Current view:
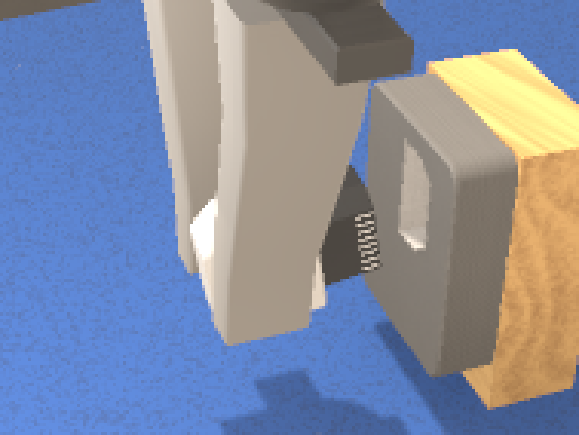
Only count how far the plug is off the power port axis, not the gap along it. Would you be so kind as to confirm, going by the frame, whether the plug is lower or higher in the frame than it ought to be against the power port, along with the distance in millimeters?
Lower, 2.1 mm
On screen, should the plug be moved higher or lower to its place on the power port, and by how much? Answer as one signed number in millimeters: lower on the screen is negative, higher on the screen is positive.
+2.1 mm
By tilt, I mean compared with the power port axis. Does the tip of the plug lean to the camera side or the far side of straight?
It leans to the camera side, by 9°.
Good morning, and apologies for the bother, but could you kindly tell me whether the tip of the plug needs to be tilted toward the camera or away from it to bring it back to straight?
Away
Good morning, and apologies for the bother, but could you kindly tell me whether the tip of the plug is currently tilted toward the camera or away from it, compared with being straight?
Toward
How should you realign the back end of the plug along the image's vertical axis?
Tilt it up
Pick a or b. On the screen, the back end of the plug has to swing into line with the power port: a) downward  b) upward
b
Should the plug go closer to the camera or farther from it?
Farther
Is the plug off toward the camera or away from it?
toward
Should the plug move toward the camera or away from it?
away
